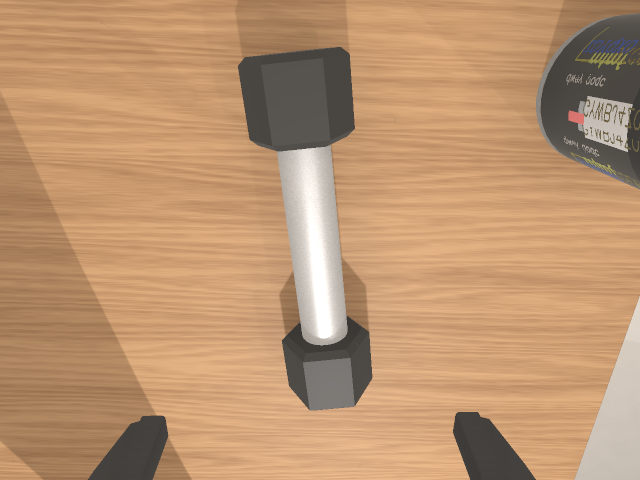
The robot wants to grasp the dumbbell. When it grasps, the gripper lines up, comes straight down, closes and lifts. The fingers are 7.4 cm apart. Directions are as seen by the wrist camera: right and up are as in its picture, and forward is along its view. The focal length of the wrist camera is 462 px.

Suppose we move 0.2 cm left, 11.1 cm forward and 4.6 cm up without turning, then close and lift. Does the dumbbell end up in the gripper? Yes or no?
Yes

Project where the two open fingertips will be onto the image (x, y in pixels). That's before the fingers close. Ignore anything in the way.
(236, 244) and (384, 243)

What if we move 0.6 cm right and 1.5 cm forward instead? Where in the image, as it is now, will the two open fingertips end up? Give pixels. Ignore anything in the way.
(203, 404) and (457, 401)

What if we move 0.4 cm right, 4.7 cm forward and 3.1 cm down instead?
(220, 461) and (426, 458)

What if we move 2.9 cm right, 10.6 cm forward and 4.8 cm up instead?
(299, 238) and (450, 238)

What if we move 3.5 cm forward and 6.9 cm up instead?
(202, 175) and (423, 174)

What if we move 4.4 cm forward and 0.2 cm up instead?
(208, 371) and (418, 369)

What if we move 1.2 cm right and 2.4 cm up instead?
(213, 333) and (498, 330)

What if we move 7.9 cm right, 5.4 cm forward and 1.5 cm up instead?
(425, 327) and (620, 326)
